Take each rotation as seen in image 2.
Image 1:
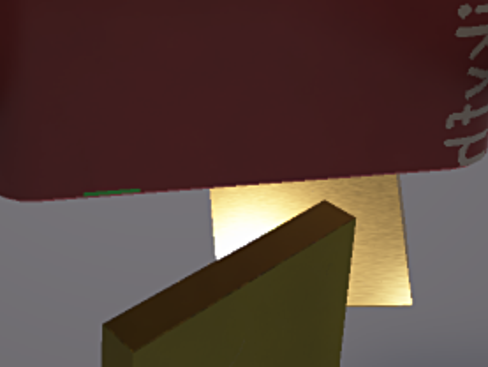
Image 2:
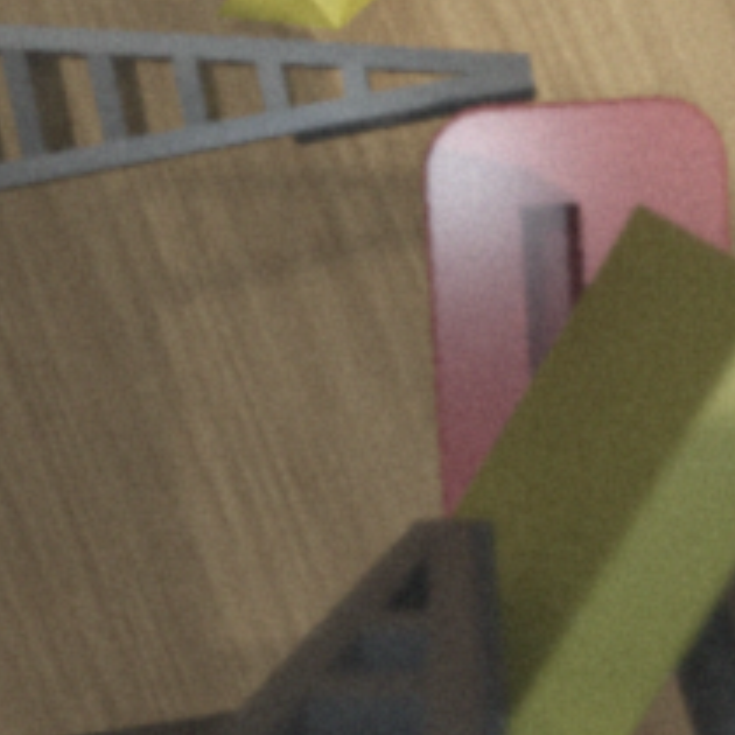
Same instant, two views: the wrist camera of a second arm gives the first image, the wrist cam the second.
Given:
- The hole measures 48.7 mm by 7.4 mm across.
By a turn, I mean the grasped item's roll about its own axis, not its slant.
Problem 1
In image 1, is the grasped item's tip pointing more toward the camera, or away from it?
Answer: Toward
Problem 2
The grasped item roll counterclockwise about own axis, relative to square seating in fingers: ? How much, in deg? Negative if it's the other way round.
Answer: -30.8
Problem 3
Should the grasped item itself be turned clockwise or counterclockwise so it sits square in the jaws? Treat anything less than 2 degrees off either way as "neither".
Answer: Counterclockwise
